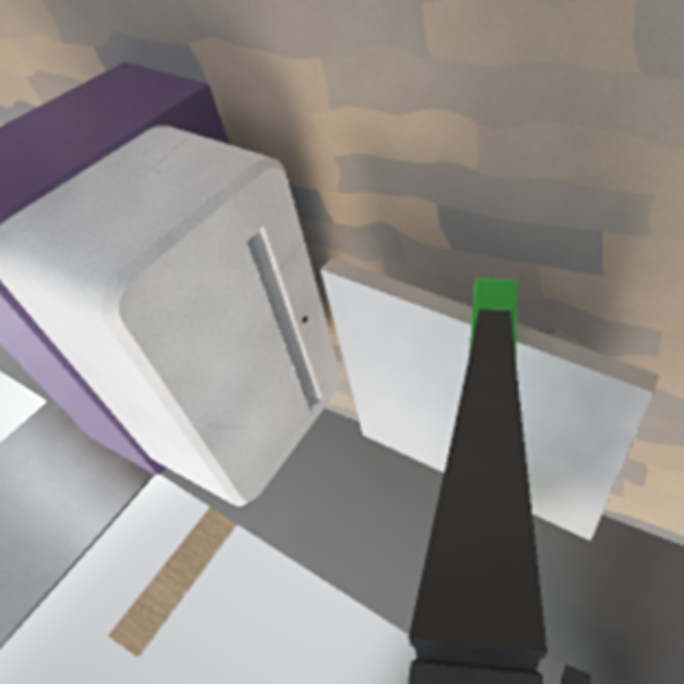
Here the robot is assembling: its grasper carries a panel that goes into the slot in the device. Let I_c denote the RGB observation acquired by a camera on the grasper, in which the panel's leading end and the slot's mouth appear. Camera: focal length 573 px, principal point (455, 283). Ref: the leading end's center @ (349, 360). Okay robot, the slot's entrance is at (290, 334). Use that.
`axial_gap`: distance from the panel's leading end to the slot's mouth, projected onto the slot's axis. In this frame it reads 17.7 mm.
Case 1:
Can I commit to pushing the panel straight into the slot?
Yes. It's lined up and straight, so guide it straight in.
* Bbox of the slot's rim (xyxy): [249, 230, 320, 410]
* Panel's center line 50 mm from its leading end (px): (546, 442)
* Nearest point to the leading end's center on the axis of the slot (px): (349, 359)
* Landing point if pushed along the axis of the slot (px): (290, 335)
